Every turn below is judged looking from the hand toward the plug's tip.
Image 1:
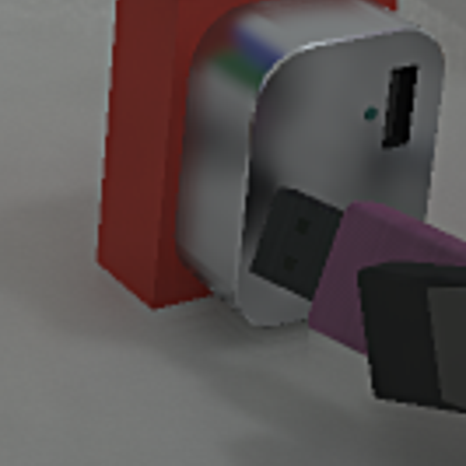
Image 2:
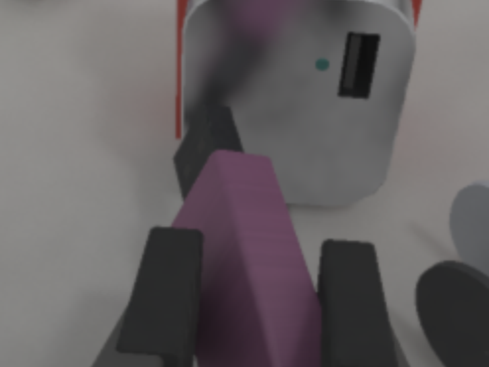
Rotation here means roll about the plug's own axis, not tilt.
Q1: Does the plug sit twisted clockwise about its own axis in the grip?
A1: Yes
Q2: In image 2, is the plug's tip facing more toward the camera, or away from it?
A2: Away
